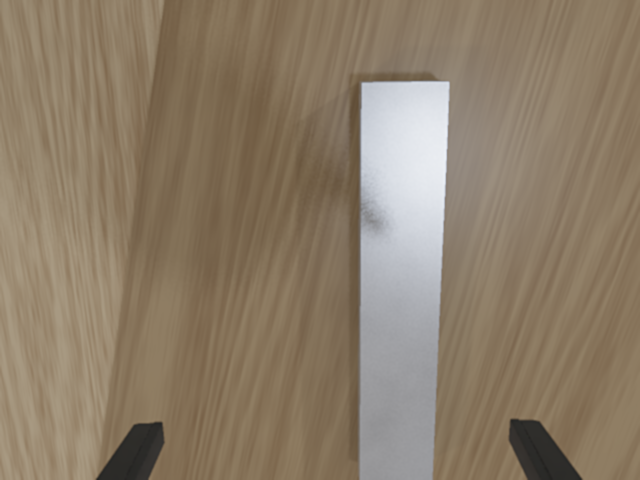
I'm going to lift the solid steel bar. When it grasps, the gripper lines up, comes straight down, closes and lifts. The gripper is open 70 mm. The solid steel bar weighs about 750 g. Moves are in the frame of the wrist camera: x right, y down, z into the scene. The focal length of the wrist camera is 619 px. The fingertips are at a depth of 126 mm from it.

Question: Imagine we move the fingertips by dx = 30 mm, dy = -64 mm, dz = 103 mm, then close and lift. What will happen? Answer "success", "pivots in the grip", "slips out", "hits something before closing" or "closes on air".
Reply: pivots in the grip
